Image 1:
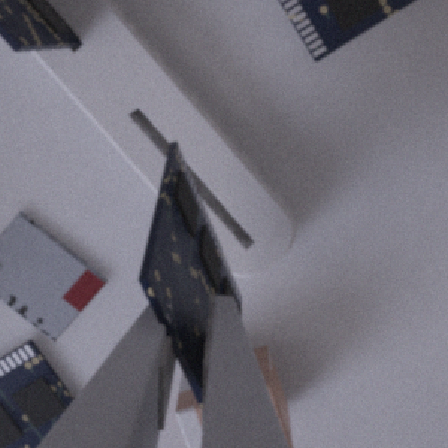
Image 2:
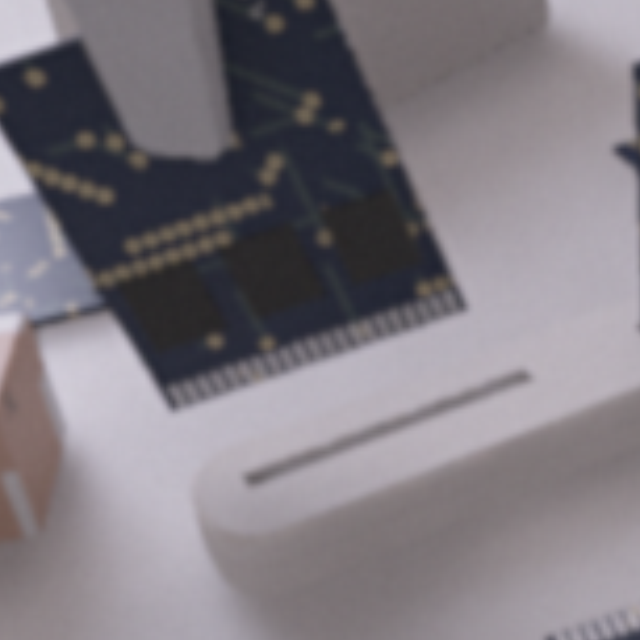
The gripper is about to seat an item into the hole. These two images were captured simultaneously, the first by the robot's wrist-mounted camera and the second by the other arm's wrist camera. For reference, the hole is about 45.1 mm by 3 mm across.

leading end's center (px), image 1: (207, 223)
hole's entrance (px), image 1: (193, 179)
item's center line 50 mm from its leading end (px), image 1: (194, 372)
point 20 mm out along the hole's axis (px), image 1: (187, 197)
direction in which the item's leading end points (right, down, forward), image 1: [-0.01, -0.41, 0.91]
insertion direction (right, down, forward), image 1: [-0.02, -0.16, 0.99]
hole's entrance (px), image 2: (394, 424)
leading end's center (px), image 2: (320, 359)
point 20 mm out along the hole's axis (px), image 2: (375, 314)
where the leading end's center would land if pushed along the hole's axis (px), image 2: (337, 439)
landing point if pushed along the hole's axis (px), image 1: (210, 208)
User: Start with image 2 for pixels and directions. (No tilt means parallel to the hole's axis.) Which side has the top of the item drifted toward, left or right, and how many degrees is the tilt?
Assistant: Left, 14°
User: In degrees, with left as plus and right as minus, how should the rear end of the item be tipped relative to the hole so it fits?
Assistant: -14°
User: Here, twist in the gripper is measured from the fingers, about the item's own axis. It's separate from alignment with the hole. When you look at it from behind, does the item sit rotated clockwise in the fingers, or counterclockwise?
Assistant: counterclockwise
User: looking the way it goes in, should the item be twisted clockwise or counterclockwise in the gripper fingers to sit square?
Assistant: clockwise
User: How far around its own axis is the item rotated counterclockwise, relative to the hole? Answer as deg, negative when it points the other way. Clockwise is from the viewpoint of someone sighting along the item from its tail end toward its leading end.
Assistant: -21
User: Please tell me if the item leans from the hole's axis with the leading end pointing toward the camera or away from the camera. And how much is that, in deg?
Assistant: toward, 7 degrees
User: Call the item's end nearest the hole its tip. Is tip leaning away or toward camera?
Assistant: toward
